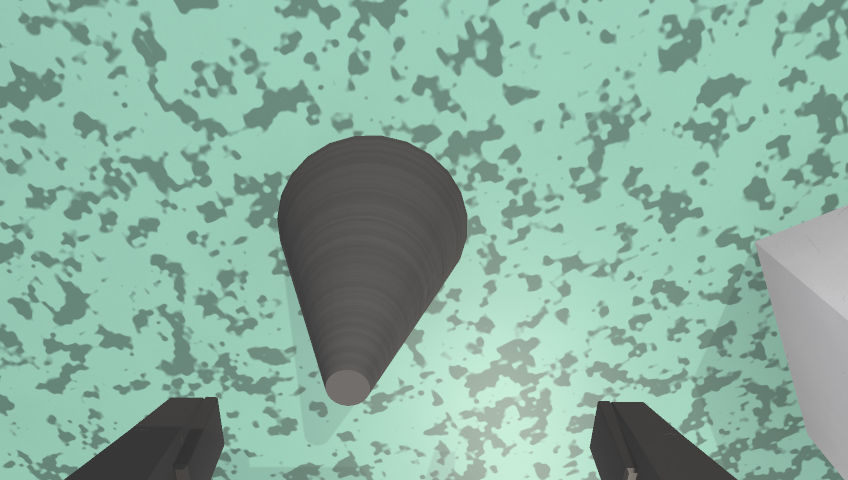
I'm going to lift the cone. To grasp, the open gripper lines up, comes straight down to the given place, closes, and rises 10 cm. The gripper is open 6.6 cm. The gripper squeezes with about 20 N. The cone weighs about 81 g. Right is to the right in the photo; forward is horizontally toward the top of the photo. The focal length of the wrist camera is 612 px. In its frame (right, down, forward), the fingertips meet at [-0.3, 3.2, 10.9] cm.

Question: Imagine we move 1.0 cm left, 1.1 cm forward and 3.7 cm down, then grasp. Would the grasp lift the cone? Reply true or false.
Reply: false

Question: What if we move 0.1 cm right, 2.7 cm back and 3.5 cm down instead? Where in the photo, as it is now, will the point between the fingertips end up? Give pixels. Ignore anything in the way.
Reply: [415, 410]

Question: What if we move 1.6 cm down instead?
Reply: [409, 366]
